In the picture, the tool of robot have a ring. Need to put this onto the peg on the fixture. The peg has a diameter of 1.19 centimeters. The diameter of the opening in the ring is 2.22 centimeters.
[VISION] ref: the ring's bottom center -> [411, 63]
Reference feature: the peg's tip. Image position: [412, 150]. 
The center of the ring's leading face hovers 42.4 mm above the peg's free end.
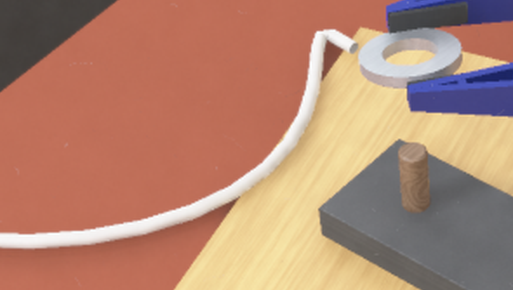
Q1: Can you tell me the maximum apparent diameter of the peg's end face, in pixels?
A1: 24 px

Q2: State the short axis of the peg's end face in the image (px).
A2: 17 px

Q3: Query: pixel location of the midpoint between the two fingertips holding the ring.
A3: [397, 57]

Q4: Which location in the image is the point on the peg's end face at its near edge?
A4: [413, 158]

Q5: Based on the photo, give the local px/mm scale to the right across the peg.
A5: 2.5

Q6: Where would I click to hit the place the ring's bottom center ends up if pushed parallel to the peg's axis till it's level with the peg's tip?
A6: [416, 142]

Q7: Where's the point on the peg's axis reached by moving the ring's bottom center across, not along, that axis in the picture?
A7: [407, 71]

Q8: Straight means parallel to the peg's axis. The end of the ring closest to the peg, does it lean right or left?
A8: It leans right.

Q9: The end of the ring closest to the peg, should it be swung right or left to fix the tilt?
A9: It should be swung left.

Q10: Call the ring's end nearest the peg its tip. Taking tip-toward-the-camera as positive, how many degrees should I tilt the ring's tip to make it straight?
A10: -11.6 degrees

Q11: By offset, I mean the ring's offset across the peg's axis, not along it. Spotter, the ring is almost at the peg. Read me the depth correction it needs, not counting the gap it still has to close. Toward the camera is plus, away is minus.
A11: +5 mm
